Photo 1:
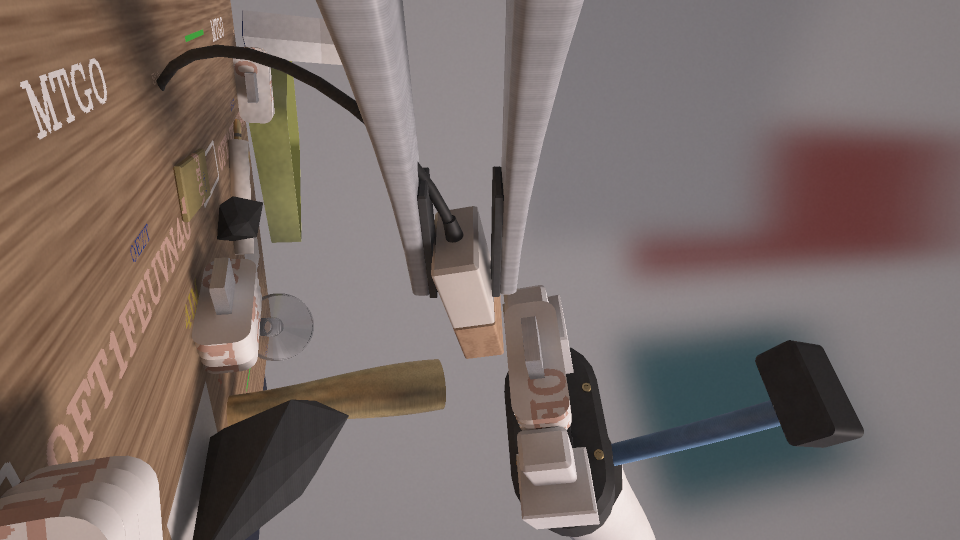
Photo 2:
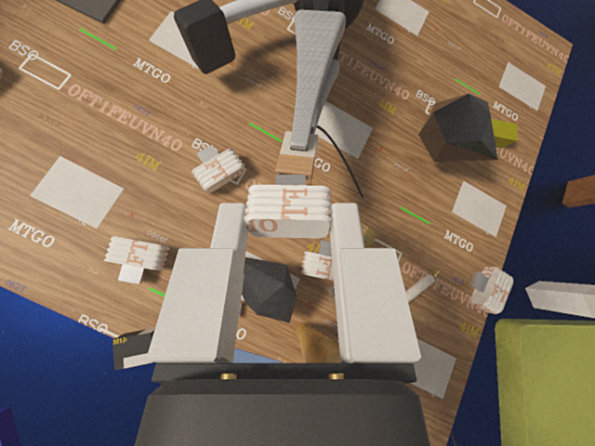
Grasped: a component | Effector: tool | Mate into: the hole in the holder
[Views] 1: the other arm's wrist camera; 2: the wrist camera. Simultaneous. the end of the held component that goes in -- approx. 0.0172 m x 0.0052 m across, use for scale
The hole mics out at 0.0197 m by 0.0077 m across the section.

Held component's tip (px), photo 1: (530, 338)
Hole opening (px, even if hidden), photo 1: (483, 325)
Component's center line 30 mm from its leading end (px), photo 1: (538, 372)
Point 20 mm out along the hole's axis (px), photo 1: (494, 357)
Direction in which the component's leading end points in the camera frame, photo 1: [-0.19, -0.56, -0.80]
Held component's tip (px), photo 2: (291, 177)
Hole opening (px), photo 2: (293, 178)
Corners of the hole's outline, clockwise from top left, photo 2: (278, 173), (308, 176), (307, 184), (279, 180)
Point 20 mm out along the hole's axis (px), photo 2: (288, 202)
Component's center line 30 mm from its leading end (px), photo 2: (288, 219)
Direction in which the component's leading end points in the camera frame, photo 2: [0.03, -0.84, 0.54]
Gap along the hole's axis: 0.012 m
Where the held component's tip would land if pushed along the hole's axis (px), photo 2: (294, 163)
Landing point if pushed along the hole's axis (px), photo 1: (526, 317)
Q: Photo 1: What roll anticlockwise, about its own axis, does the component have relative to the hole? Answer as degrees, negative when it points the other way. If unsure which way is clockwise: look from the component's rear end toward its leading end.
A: 0
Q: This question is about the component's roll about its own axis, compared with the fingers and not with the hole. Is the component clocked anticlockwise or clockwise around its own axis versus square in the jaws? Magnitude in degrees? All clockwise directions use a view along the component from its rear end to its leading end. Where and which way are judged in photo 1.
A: 0 degrees
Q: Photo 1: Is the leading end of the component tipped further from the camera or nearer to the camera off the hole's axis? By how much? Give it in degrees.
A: Nearer, 7 degrees
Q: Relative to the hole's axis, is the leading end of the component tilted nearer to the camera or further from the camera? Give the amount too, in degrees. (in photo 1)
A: Nearer, 7 degrees
